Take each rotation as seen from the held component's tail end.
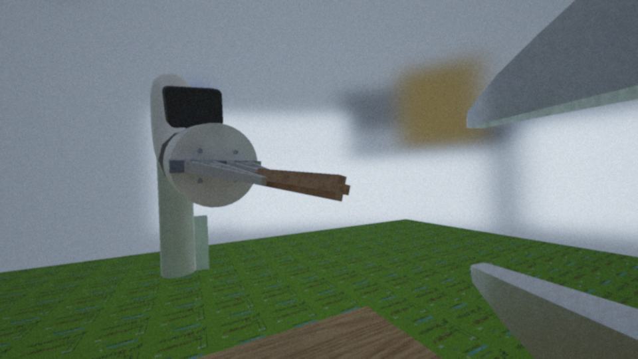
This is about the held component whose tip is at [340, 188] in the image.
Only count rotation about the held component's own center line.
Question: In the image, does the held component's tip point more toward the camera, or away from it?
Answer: toward
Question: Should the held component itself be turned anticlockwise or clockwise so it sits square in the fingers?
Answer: clockwise
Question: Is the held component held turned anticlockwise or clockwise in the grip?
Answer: anticlockwise
